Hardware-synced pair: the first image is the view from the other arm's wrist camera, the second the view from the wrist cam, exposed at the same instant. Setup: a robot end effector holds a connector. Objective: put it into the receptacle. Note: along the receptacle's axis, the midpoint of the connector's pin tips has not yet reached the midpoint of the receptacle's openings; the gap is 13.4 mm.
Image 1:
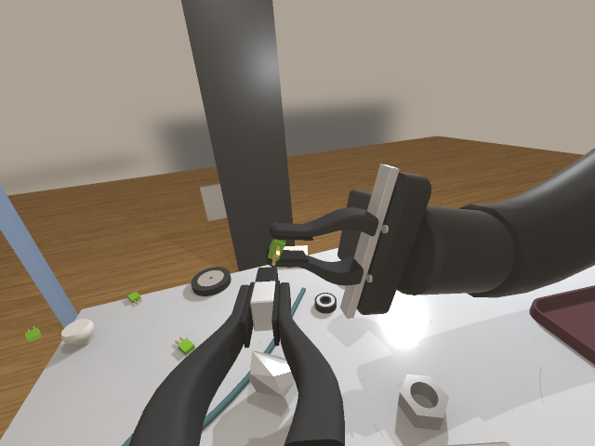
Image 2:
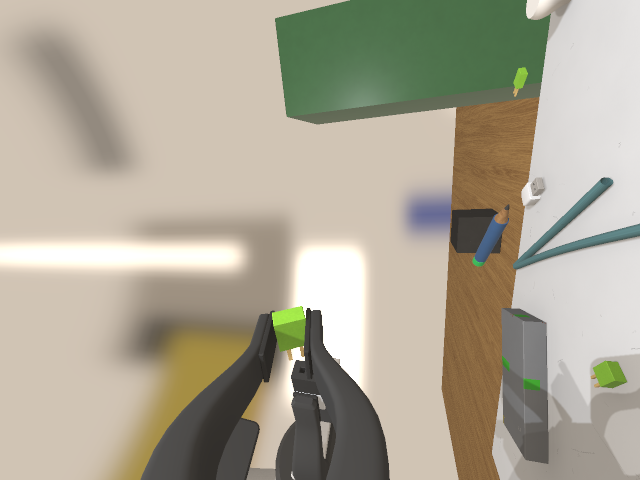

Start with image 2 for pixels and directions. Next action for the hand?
Twist the connector 25° clockwise, as seen from its tail end. Shift the connector 3.5 mm right and 1.0 mm to the far side. Then push it straight in.
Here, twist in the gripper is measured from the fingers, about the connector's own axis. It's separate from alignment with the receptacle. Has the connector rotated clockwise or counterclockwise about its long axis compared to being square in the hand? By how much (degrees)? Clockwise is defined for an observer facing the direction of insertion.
counterclockwise, 12°
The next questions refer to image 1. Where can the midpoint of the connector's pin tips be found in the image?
x=275, y=260
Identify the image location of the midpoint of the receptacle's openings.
x=269, y=280
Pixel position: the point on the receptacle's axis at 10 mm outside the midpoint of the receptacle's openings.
x=270, y=268
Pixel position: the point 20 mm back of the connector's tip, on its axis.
x=277, y=243
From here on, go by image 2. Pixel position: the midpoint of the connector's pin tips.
x=296, y=356
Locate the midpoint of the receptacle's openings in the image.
x=308, y=370
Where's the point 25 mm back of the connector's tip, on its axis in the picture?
x=288, y=315
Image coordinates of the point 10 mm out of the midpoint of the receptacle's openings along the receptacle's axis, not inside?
x=305, y=357
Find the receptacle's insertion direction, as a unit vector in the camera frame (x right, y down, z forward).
[0.07, 0.82, 0.56]
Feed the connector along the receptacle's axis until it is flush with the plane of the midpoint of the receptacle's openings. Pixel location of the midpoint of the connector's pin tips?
x=300, y=375
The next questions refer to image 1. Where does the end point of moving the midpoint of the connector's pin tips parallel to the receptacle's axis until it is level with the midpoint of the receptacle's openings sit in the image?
x=273, y=274
